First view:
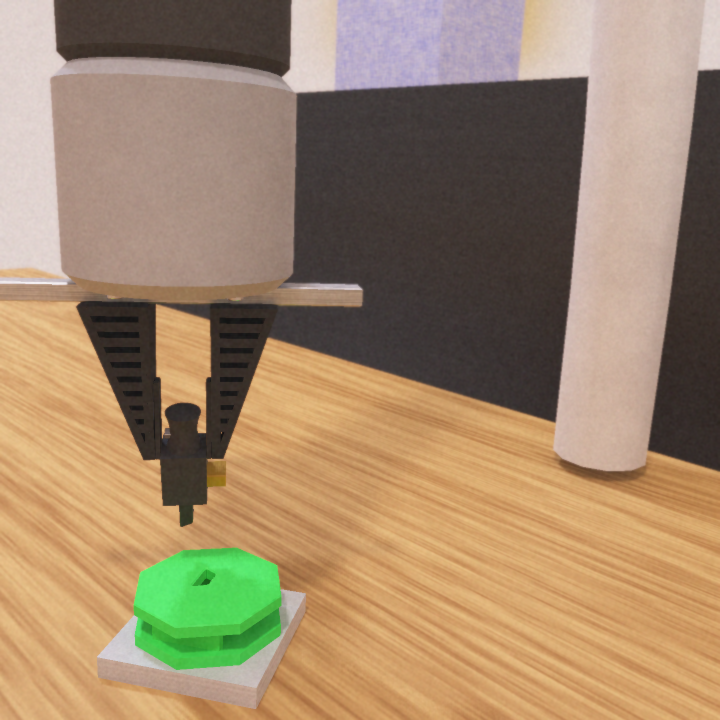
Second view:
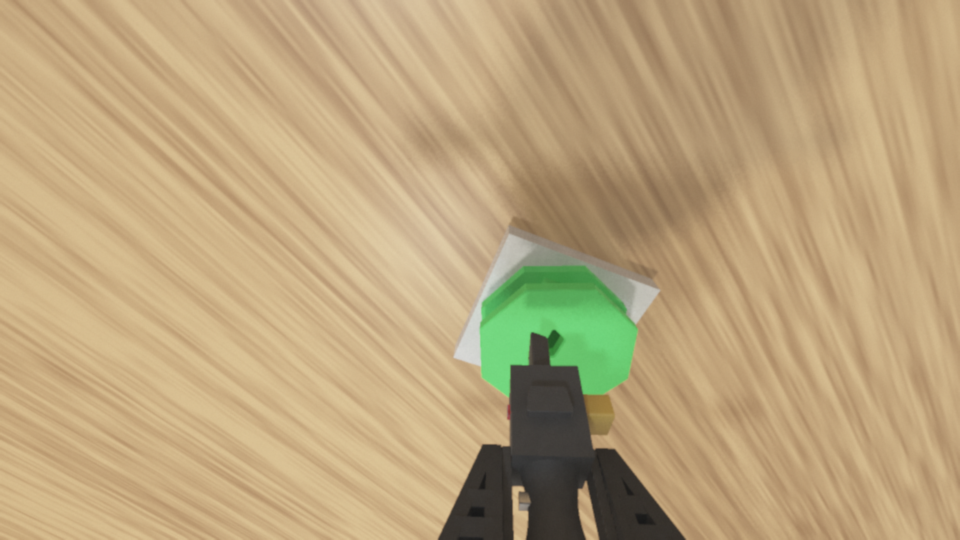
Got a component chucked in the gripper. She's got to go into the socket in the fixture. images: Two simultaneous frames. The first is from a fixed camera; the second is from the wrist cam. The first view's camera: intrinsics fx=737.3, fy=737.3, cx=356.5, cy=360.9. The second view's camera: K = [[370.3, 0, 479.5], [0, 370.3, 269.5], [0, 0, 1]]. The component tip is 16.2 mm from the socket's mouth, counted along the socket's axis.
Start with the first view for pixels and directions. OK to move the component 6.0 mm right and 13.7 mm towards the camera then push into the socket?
Not yet. Tilt the component's rear end 13° away from the camera, pivoting on its tip. Turn it 22° clockwise, as seen from its rear end. Then make that move, and guide it straight in.
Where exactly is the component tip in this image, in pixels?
(187, 517)
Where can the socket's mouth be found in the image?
(205, 577)
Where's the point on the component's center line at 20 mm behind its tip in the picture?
(185, 471)
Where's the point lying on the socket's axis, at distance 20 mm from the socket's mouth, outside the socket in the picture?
(204, 524)
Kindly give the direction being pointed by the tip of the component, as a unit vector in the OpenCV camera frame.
[-0.07, 0.88, 0.46]
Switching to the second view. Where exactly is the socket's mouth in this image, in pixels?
(552, 345)
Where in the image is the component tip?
(537, 345)
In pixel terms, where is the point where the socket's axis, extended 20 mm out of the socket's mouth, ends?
(562, 395)
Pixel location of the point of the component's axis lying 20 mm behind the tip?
(544, 419)
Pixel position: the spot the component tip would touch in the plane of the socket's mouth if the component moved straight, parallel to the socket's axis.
(532, 309)
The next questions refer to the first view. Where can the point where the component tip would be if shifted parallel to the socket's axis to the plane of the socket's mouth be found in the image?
(187, 558)
